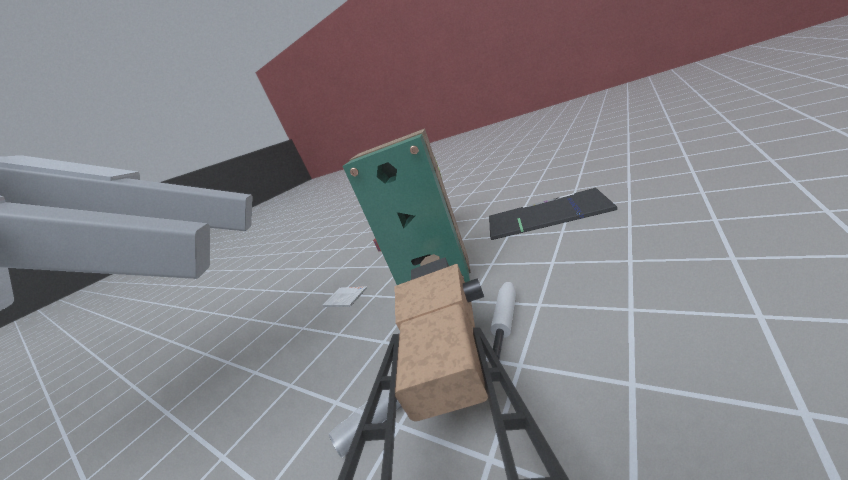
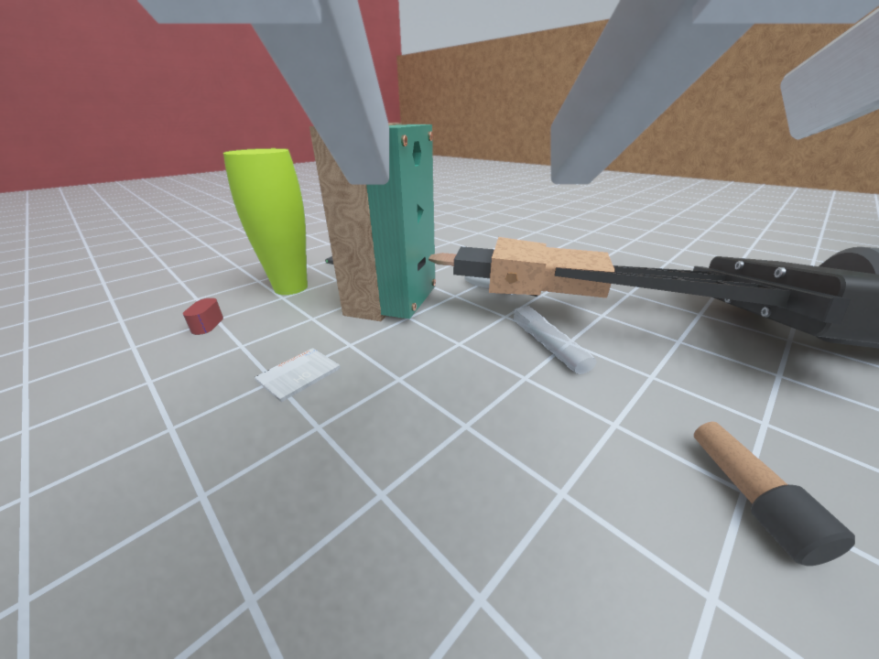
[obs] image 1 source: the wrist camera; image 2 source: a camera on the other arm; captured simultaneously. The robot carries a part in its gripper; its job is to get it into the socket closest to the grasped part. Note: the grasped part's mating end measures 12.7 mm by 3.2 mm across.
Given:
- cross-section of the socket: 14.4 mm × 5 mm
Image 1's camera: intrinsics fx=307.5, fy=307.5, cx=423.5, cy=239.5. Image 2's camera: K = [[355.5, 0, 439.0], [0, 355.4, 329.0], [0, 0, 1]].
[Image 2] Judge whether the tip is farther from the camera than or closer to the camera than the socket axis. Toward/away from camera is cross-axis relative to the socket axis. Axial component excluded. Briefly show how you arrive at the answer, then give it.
Image 2: tip at [430, 257], socket at [421, 263]
Image 1: tip at [430, 256], socket at [421, 259]
Let g be the gap along the axis, d the offset away from image 2's camera, and s the offset downward in image 2
s ≈ -4.2 mm
In image 2 it looks 4.8 mm out along the axis: 0.94 g + 0.34 d = 4.8
In image 1 it looks 5.0 mm across the axis (right is positive): 1.0 d + 0.08 s = 5.0
Solving: g = 3.2 mm, d = 5.3 mm
Answer: farther
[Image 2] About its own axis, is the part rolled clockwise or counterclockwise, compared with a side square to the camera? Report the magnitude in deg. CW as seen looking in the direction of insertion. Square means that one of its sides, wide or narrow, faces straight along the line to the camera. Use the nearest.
23° counterclockwise
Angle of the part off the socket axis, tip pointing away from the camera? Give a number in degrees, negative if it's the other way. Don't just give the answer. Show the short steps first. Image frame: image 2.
If it were straight, the part would be seen about 72° from end-on
It's seen about 76° from end-on
Its back end leans 76 - 72 = 4° farther from the camera, so its tip points closer to the camera
Answer: -4
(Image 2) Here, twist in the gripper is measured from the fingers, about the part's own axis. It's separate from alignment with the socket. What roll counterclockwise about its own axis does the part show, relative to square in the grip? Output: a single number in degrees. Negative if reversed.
+17
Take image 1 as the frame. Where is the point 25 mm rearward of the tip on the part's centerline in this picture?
[431, 276]
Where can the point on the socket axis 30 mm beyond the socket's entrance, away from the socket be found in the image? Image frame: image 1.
[418, 284]
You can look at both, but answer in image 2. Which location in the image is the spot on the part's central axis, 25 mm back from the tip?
[469, 261]
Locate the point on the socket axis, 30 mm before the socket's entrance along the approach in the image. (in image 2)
[469, 268]
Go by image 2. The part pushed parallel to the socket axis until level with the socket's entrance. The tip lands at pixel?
[425, 257]
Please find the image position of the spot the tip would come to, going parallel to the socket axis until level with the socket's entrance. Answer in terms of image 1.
[430, 254]
